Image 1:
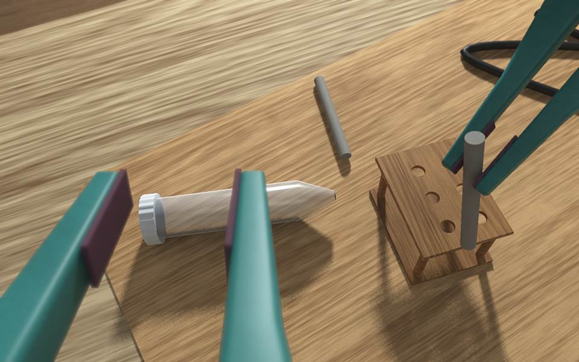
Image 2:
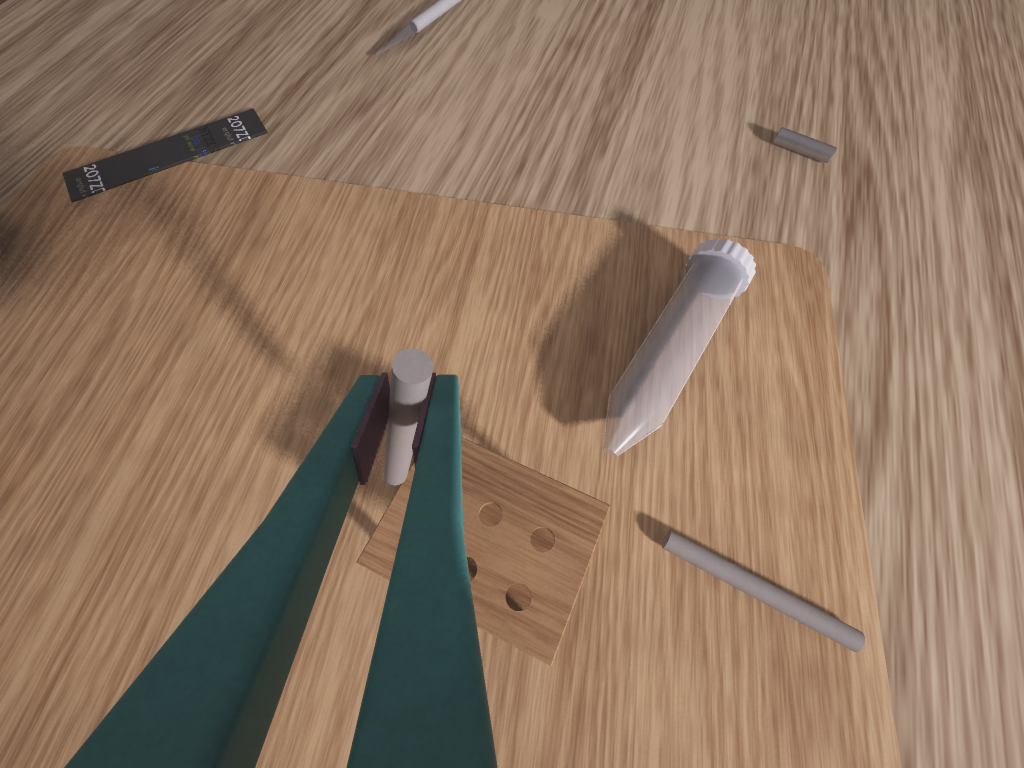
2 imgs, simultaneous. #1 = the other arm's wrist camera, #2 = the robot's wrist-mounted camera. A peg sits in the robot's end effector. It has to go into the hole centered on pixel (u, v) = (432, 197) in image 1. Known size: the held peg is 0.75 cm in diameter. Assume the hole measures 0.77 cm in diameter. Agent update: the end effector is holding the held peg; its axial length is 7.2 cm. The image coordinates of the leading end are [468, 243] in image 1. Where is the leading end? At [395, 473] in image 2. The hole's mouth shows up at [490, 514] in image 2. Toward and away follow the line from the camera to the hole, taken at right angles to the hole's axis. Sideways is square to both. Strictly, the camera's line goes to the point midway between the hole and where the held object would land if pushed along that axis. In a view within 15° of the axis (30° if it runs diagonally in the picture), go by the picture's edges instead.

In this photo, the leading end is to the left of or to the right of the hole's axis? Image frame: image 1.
right
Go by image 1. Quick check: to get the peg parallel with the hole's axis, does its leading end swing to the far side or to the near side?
far side
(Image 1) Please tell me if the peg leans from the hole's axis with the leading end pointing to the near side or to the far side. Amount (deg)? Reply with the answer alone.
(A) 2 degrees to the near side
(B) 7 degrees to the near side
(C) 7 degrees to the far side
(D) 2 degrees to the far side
A
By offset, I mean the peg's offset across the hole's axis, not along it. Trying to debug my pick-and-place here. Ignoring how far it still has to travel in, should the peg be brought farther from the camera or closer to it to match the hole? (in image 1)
Farther
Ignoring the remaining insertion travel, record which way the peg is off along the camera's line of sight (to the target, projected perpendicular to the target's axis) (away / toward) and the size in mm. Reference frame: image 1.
Toward, 20.2 mm
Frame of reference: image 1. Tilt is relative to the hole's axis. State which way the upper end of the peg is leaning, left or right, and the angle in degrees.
Left, 14 degrees
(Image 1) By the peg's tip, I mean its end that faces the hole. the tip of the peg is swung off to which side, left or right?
right
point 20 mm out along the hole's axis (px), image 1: [440, 177]
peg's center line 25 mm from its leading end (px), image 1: [470, 212]
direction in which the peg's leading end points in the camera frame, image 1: [0.23, 0.66, 0.72]
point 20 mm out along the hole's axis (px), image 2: [488, 502]
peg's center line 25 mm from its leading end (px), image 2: [399, 448]
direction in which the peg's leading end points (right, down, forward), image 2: [-0.26, 0.44, 0.86]
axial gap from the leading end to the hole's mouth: 6.1 mm
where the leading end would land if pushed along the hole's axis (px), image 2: [399, 478]
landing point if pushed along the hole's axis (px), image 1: [464, 249]
